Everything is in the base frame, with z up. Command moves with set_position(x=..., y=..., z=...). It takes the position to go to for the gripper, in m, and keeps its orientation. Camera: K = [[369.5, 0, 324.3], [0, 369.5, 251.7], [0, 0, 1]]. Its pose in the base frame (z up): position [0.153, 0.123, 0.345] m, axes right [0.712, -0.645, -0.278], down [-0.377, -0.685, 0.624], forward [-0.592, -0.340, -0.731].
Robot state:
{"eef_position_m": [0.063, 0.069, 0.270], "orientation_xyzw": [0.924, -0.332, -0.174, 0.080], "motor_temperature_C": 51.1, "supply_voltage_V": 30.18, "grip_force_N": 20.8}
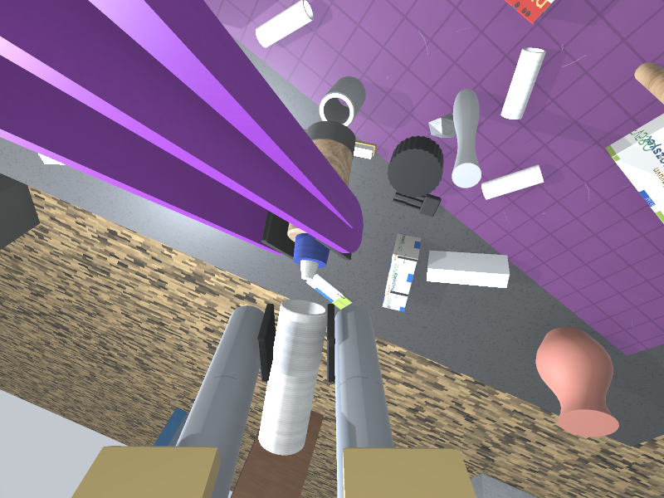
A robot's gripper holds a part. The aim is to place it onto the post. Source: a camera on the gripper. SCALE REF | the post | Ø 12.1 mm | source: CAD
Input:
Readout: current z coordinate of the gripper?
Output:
0.270
